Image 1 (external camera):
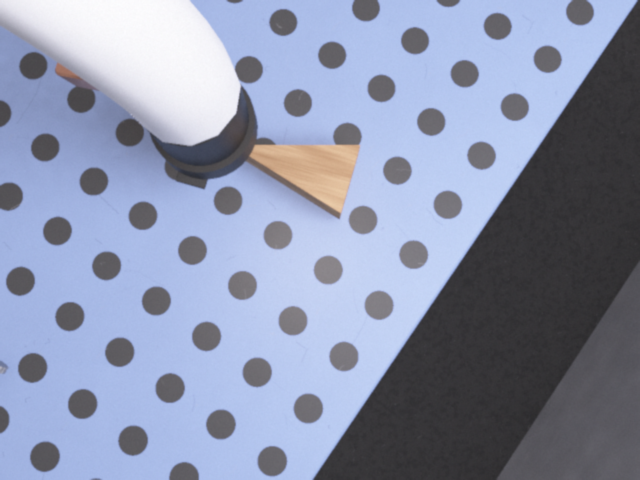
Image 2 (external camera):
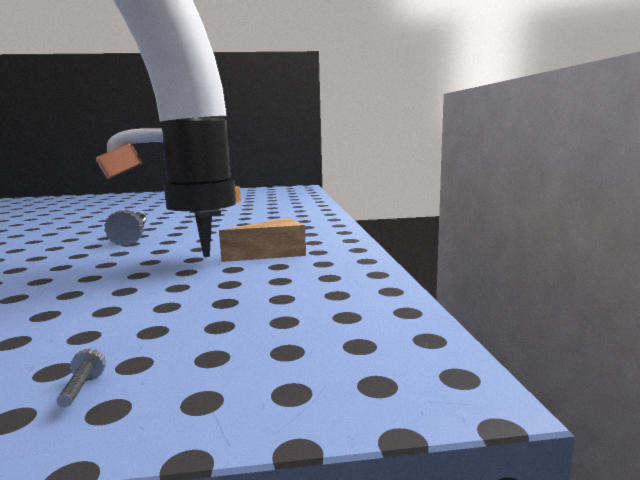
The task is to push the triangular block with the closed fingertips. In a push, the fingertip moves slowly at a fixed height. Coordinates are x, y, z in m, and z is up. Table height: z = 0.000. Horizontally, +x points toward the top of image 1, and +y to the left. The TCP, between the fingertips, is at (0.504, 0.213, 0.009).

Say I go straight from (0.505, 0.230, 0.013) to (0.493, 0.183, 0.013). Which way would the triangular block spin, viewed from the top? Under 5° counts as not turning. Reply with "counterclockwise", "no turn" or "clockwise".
no turn
